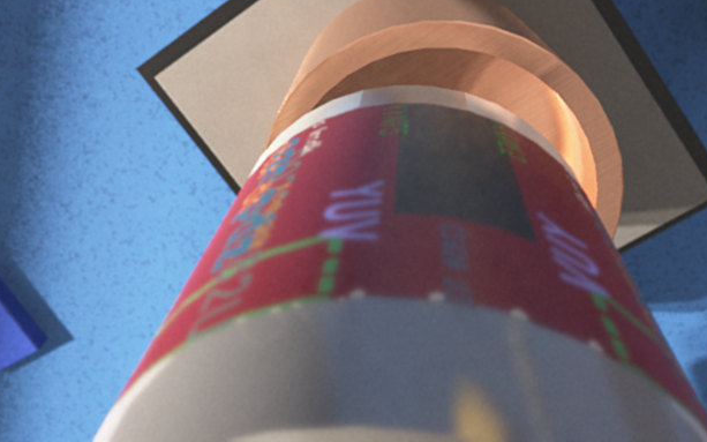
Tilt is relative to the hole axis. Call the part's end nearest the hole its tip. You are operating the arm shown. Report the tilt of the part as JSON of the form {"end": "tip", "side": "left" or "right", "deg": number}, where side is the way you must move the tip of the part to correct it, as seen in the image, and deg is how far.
{"end": "tip", "side": "left", "deg": 2}
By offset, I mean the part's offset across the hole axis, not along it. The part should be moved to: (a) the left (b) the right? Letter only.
b
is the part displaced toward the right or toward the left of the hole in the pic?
toward the left
